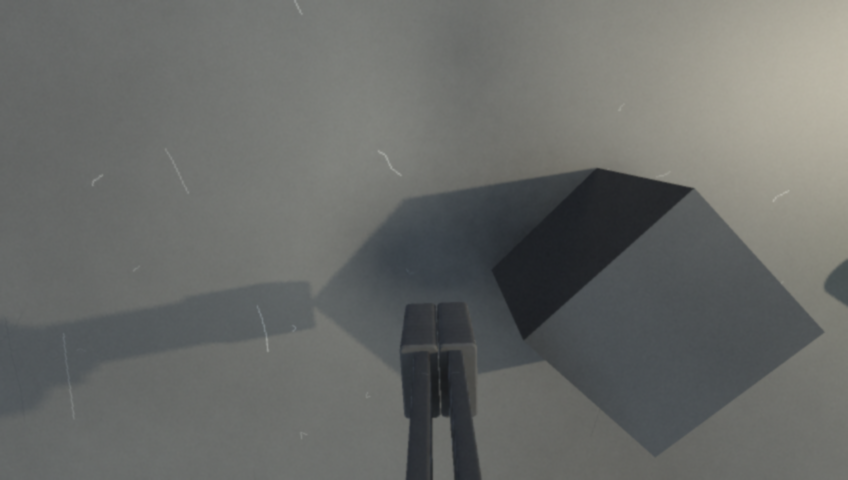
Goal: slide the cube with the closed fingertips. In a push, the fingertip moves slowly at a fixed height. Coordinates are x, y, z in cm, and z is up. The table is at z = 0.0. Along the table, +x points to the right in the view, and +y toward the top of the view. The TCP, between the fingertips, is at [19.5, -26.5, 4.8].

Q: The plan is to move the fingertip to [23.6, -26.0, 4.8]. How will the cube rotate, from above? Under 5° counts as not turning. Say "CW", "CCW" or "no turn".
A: no turn

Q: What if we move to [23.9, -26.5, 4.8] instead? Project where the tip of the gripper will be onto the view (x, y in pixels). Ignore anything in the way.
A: [575, 334]

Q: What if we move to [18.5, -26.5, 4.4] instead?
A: [407, 327]
